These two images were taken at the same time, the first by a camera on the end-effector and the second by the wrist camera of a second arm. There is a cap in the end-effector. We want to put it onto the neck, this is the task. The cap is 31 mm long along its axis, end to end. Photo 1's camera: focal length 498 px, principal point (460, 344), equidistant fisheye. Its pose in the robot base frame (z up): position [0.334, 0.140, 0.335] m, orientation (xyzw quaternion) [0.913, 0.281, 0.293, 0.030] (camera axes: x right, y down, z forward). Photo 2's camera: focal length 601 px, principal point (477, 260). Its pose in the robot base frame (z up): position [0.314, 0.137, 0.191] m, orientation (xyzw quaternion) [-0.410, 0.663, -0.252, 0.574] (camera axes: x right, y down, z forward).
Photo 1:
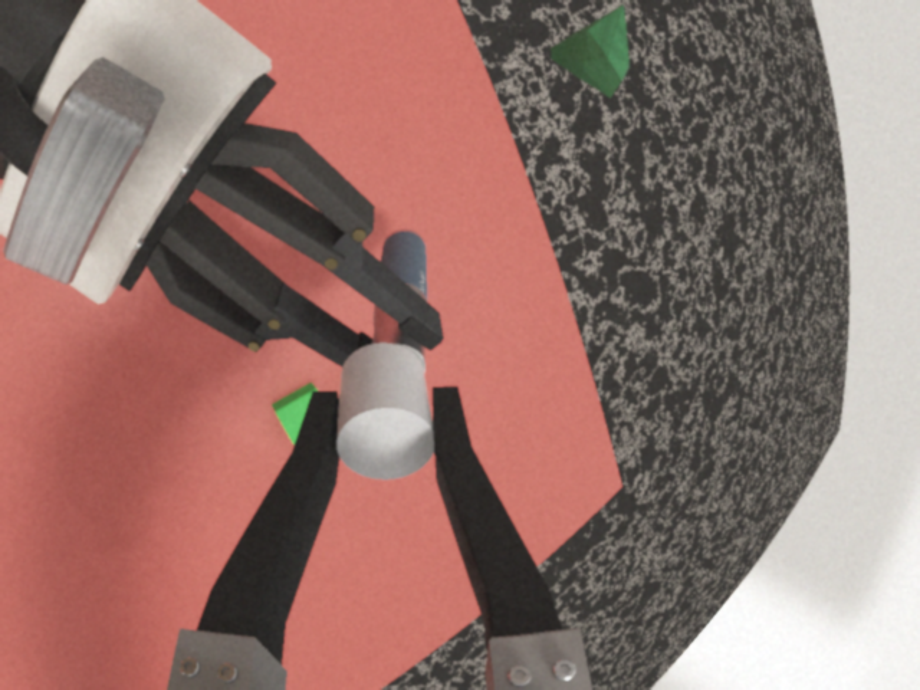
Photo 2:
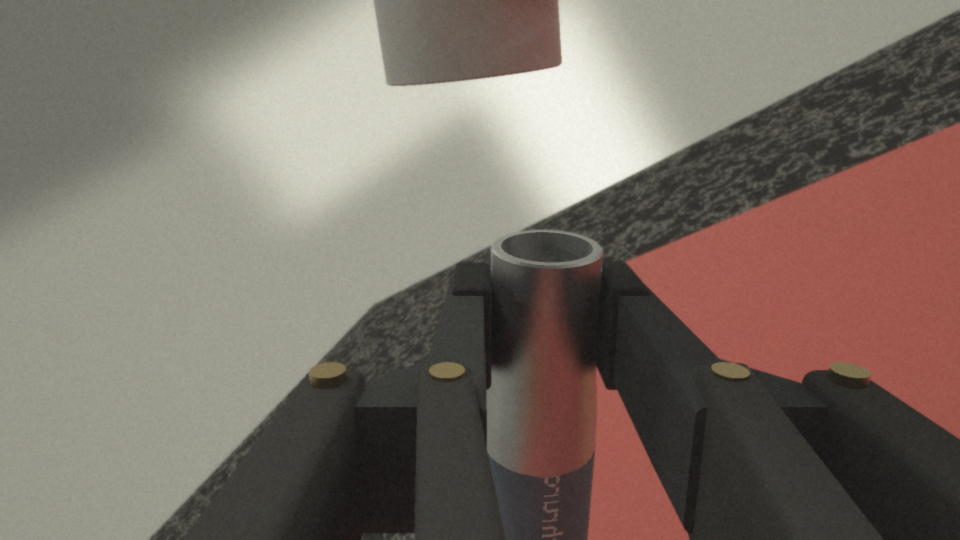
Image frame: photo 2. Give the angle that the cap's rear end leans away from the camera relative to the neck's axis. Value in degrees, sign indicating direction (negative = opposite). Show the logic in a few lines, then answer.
If it were straight, the cap would be seen about 86° from end-on
It's seen about 87° from end-on
Its rear end leans 87 - 86 = 1° farther from the camera, so its leading end points closer to the camera
Answer: 1
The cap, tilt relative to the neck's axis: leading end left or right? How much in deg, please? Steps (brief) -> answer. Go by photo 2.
Leading end at (473, 74)
10 mm back along its center line: (466, 3)
If it were straight, that would be at (473, 3)
The difference has a component of 7.5 px left
At about 6.78 px/mm, that's 7.5 / 6.78 = 1.1 mm
Its rear end leans asin(1.1 / 10) = 6° that way, so its leading end points right
Answer: 6° right
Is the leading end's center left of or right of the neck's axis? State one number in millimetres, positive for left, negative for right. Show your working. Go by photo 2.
Leading end at (473, 74), neck at (546, 246)
Gap along the axis ≈ 34.4 mm
Pushed straight on, it lands at (474, 281)
Its miss has a component of 71.0 px left
Scale that way ≈ 5.34 px/mm
Offset = 71.0 / 5.34 = 13.3 mm
Answer: 13.3
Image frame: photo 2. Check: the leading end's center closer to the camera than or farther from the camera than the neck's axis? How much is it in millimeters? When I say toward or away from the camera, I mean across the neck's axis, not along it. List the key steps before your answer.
Photo 2: leading end at (473, 74), neck at (546, 246)
Photo 1: leading end at (382, 378), neck at (397, 367)
Let g be the gap along the axis, d the offset away from photo 2's camera, and s the offset to the right in photo 2
s ≈ -13.3 mm
In photo 2 it looks 25.8 mm out along the axis: 0.94 g + 0.33 d + 0.02 s = 25.8
In photo 1 it looks -4.7 mm across the axis (right is positive): 0.71 d - 0.7 s = -4.7
Solving: g = 34.7 mm, d = -19.7 mm
Answer: 19.7 mm closer
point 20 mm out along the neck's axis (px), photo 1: (396, 401)
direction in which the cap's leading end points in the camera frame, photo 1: [-0.16, -0.53, 0.83]
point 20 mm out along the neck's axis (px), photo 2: (550, 147)
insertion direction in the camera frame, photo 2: [0.00, 0.94, 0.35]
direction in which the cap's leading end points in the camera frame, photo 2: [0.11, 0.93, 0.34]
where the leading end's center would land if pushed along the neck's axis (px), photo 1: (387, 318)
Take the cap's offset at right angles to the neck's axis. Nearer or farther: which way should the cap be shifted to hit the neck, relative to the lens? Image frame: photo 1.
Farther
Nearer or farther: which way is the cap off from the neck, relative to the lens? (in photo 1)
Nearer
